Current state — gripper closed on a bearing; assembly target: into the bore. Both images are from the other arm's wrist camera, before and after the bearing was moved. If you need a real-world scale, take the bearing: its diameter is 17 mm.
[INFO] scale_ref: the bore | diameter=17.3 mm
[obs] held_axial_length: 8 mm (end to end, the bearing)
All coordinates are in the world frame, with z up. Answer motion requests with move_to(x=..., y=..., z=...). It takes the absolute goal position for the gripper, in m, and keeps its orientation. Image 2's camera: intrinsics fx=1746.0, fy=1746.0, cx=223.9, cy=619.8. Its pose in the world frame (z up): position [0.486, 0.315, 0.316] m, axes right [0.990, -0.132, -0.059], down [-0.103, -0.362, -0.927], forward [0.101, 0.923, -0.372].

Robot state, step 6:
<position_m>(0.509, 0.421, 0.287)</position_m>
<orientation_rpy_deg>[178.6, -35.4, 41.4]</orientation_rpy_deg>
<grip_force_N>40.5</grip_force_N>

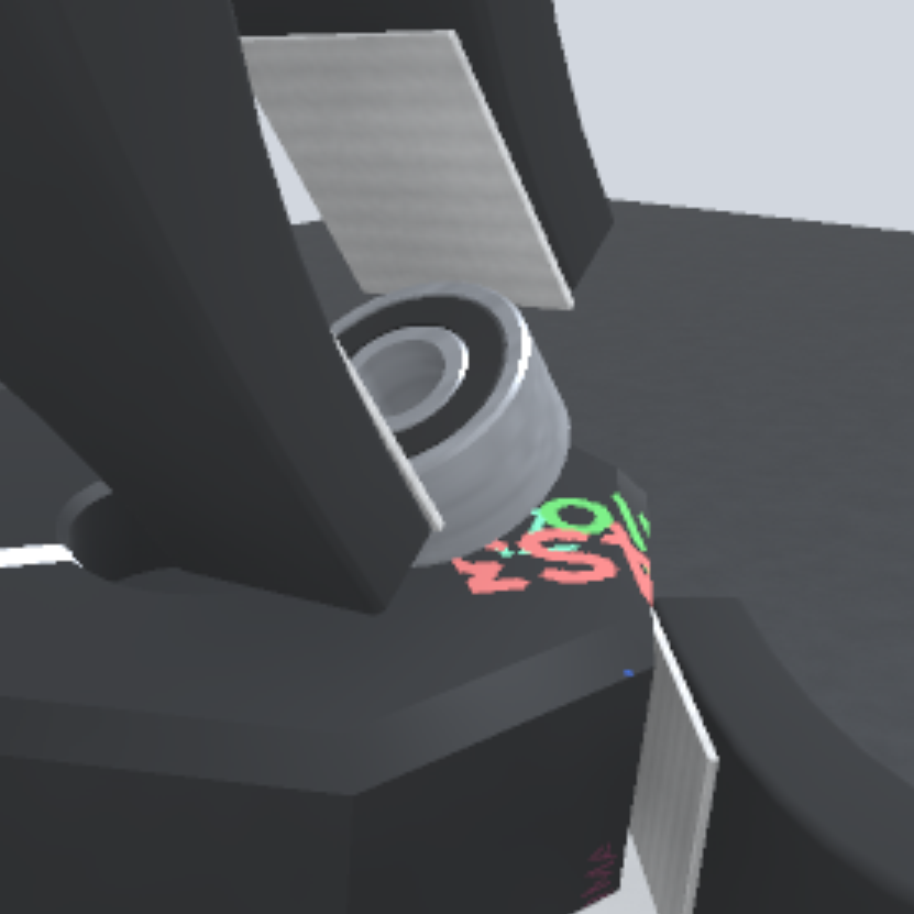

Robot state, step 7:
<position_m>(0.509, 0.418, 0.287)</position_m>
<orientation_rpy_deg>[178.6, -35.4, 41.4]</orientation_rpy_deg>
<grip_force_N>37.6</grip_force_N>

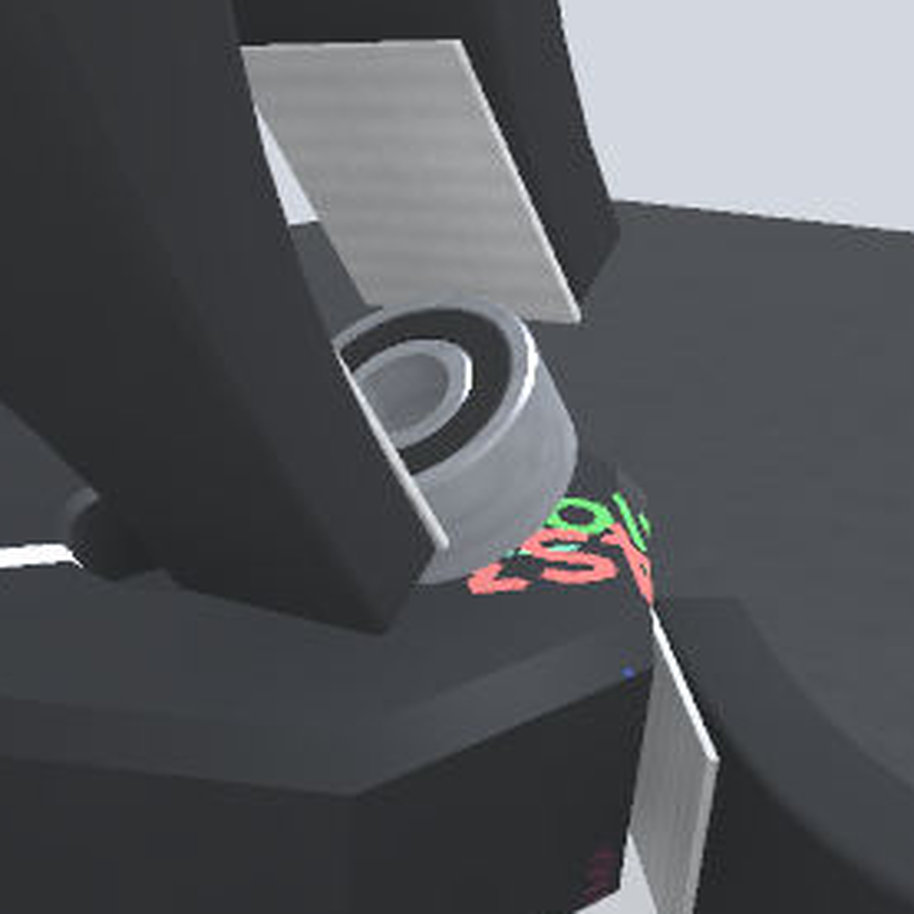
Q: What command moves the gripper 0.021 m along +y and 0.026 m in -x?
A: move_to(x=0.483, y=0.439, z=0.287)
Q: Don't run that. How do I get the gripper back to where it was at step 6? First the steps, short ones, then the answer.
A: Now at (0.509, 0.418, 0.287)
Move by (0.000, 0.003, 0.000)
x: 0.509 + 0.000 = 0.509
y: 0.418 + 0.003 = 0.421
z: 0.287 + 0.000 = 0.287
So: move_to(x=0.509, y=0.421, z=0.287)
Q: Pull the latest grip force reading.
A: 37.6 N
